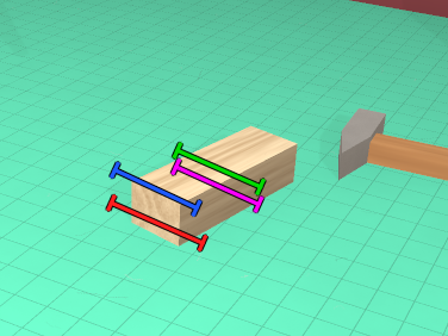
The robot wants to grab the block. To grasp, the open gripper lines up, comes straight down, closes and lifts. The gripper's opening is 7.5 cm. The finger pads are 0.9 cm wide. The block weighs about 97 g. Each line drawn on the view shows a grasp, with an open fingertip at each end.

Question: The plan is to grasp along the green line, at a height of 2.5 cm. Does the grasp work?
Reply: Yes
